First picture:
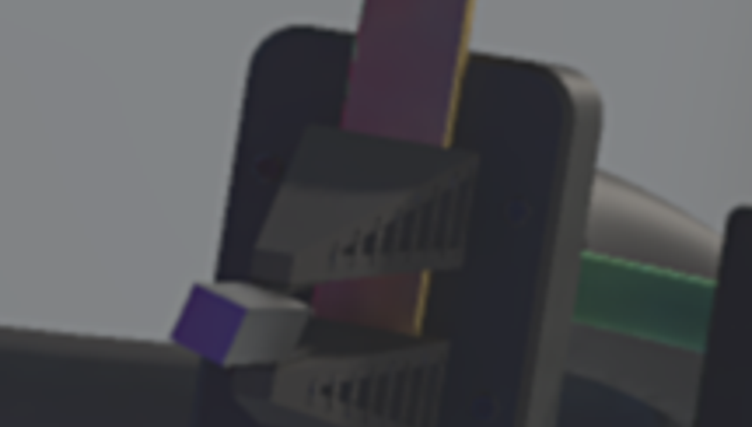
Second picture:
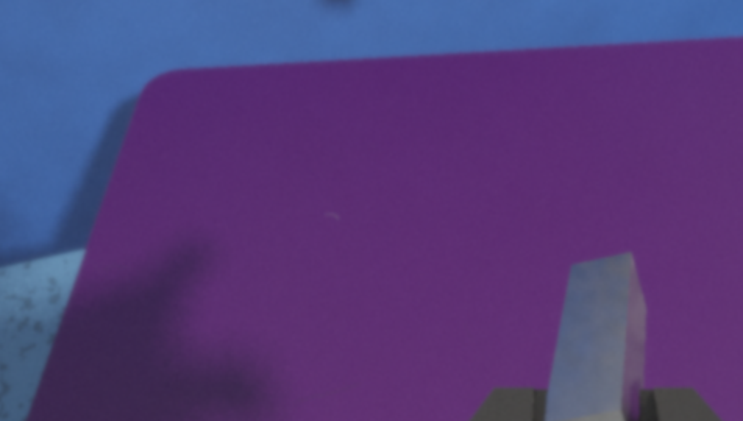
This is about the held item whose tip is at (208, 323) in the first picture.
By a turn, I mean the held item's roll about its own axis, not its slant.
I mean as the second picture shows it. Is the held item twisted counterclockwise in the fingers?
yes

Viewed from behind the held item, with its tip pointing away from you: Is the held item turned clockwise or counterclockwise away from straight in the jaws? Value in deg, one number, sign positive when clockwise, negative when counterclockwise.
-15

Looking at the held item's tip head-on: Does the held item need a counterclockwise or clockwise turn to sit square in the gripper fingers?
counterclockwise

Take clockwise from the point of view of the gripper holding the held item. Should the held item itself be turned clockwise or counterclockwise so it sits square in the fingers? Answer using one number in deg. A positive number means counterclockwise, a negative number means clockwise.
-15
